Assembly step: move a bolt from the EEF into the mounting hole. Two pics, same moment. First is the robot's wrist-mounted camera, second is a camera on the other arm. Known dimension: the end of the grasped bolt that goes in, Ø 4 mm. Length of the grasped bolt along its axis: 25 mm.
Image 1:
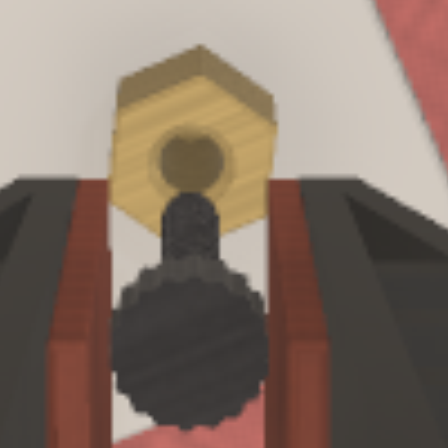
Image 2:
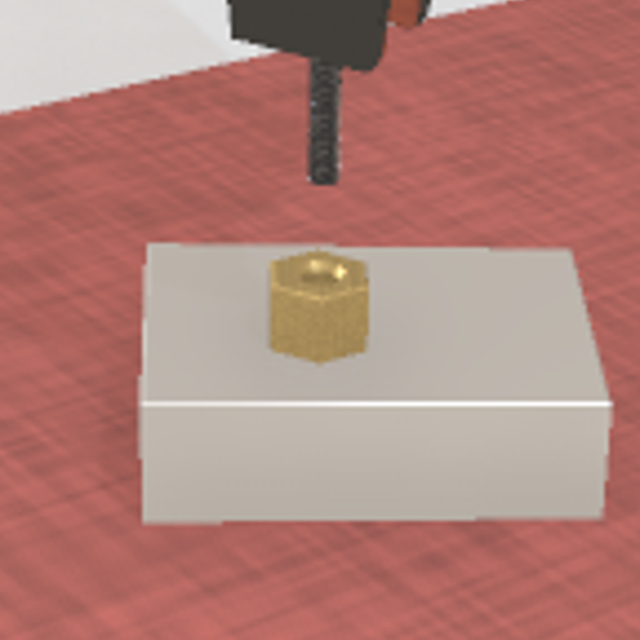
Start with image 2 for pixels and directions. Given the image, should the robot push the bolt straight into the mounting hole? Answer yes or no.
Yes. It's lined up and straight, so slide it straight in.
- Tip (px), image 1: (190, 217)
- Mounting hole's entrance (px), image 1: (191, 166)
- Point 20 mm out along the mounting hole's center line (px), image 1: (191, 256)
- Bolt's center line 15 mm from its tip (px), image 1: (190, 294)
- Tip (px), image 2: (323, 180)
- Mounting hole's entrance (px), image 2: (319, 273)
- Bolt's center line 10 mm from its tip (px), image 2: (324, 105)
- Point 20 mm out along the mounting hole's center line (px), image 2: (321, 126)
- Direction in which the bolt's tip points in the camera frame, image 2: [-0.11, 0.85, 0.52]
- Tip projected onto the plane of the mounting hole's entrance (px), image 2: (321, 273)
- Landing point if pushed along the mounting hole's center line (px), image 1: (190, 162)
